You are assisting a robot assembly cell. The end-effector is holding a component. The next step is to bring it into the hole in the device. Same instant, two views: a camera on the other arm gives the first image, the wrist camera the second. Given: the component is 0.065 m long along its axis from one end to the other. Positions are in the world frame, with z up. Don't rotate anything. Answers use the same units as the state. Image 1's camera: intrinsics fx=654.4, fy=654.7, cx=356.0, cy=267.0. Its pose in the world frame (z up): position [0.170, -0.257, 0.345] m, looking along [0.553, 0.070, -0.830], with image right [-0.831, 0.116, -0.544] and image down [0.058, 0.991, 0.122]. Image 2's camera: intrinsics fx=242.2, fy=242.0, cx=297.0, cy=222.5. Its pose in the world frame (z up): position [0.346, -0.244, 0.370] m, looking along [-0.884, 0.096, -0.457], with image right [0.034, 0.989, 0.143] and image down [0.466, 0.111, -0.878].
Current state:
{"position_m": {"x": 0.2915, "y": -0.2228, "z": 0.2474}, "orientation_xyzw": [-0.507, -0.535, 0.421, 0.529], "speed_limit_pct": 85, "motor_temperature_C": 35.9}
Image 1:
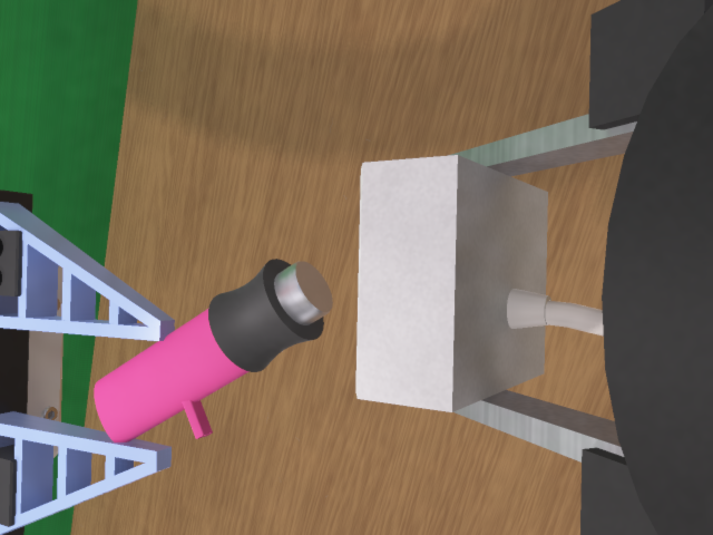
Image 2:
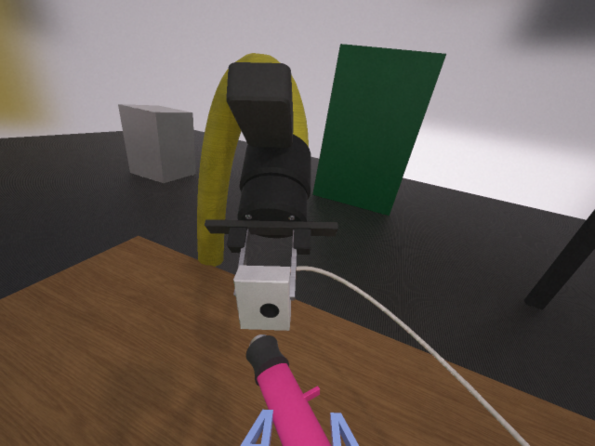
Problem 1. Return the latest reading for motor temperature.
35.9 C
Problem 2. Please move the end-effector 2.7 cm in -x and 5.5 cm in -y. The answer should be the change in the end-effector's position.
{"x": -0.0270, "y": -0.0550, "z": 0.0000}
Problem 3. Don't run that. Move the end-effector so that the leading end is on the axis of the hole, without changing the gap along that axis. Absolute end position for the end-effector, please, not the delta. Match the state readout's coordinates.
{"x": 0.2917, "y": -0.2202, "z": 0.2473}
